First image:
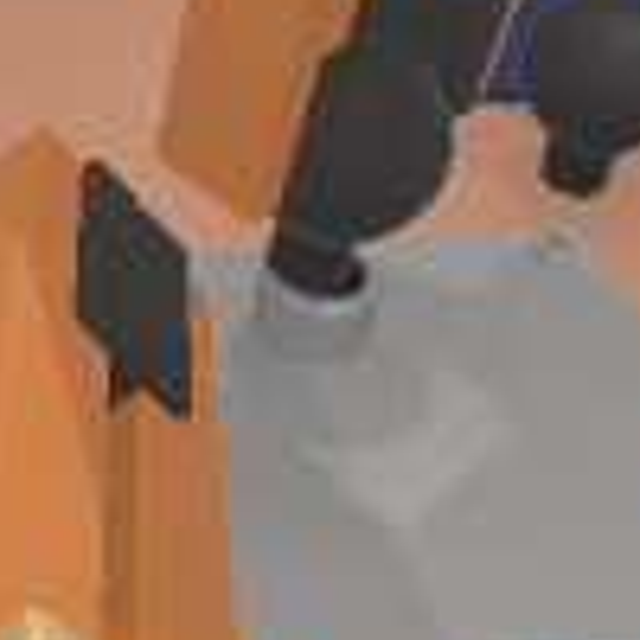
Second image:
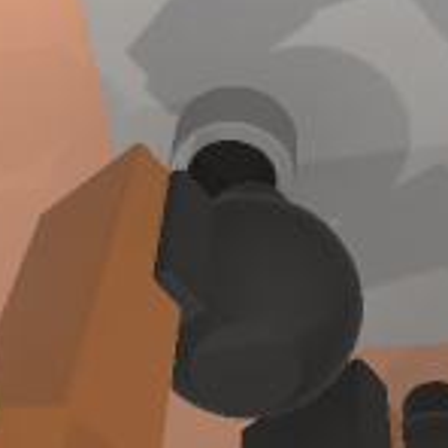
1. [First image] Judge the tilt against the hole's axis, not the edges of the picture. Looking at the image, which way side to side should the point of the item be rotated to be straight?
Right
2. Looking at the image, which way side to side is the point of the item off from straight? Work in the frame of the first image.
Left
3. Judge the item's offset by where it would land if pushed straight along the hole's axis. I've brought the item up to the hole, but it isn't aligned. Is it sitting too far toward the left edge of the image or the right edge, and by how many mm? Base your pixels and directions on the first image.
The left edge, 2 mm
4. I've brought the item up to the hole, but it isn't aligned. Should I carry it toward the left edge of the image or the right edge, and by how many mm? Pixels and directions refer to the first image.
The right edge, 2 mm
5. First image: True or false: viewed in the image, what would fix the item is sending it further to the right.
True
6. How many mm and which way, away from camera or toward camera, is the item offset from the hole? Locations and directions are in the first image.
3 mm toward the camera.
